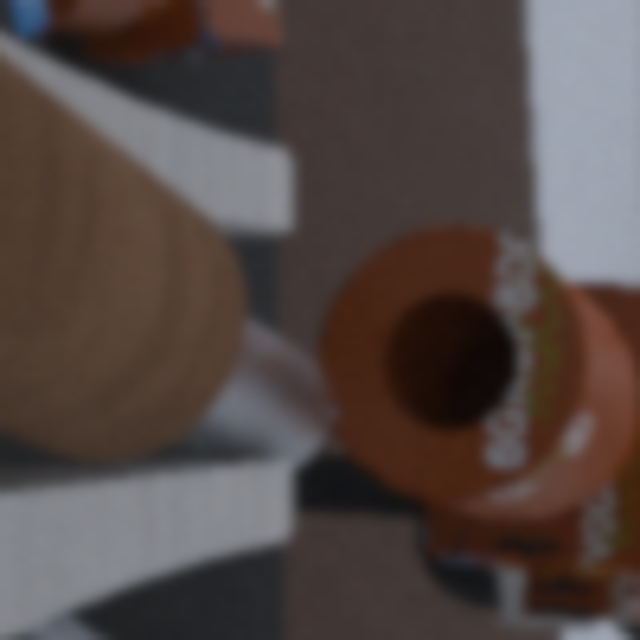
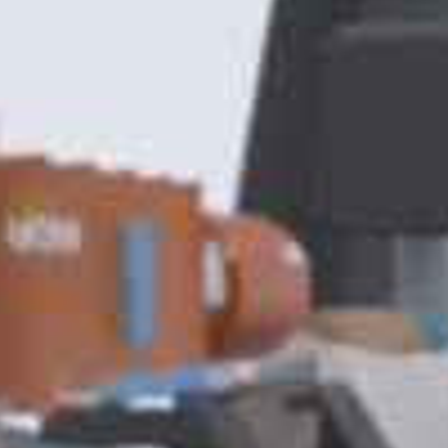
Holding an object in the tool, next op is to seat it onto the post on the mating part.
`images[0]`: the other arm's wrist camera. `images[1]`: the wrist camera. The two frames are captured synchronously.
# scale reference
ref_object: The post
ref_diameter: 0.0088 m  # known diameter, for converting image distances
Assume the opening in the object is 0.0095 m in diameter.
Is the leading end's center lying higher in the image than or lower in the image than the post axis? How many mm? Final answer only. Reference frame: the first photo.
higher, 3.7 mm
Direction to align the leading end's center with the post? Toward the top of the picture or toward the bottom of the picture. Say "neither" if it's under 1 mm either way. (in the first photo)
down
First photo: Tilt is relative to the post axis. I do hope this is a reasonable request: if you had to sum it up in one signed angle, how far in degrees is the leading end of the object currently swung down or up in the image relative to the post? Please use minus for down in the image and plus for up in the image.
-3.6°
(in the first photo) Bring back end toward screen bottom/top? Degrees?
Toward screen bottom, 3.6°
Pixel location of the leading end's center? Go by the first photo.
(450, 361)
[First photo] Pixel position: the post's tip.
(275, 414)
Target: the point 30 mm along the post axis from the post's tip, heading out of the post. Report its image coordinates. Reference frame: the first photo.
(380, 474)
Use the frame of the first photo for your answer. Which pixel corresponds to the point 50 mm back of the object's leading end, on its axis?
(568, 428)
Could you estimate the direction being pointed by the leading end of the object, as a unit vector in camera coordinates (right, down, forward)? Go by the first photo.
[-0.26, -0.12, -0.96]
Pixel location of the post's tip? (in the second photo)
(218, 372)
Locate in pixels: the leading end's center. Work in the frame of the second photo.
(239, 288)
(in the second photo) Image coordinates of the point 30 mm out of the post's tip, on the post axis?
(109, 383)
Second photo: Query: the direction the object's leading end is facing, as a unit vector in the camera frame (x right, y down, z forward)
[0.45, 0.00, 0.89]
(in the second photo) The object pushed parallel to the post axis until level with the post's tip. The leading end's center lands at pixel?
(250, 288)
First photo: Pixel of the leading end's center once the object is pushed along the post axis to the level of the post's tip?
(439, 352)
